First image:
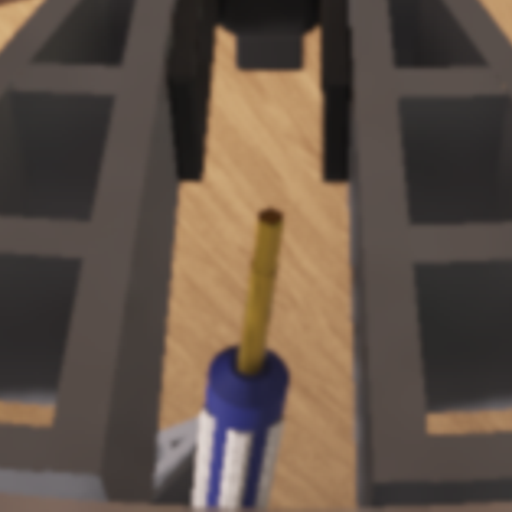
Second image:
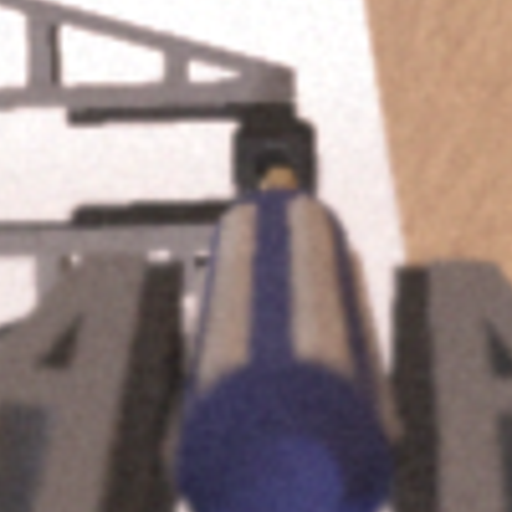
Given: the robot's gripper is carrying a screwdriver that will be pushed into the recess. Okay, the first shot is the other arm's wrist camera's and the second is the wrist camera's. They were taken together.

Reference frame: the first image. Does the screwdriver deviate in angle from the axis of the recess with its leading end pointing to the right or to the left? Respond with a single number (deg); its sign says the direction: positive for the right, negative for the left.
6
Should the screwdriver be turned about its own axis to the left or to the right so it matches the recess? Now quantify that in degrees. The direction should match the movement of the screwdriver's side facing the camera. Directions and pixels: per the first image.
Can't tell exactly from this view: somewhere between 9 degrees left and 26 degrees right. I'd look again from closer, or from another side.
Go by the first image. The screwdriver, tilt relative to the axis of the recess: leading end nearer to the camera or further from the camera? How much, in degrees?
1 degree nearer
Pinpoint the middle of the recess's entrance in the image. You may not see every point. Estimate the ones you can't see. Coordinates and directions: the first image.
(271, 49)
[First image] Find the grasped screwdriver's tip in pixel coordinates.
(271, 216)
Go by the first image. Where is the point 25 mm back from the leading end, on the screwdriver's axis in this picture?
(255, 328)
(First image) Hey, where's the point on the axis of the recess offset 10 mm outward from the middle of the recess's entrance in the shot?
(272, 114)
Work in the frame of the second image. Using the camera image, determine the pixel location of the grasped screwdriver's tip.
(279, 183)
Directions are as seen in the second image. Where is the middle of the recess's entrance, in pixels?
(274, 164)
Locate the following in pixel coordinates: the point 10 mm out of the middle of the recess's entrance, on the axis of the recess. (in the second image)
(273, 169)
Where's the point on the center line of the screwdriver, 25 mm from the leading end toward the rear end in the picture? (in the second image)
(280, 228)
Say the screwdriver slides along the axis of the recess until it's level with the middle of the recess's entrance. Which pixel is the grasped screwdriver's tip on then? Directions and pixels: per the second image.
(282, 168)
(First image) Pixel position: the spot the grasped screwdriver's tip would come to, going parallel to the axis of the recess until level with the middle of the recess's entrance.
(266, 43)
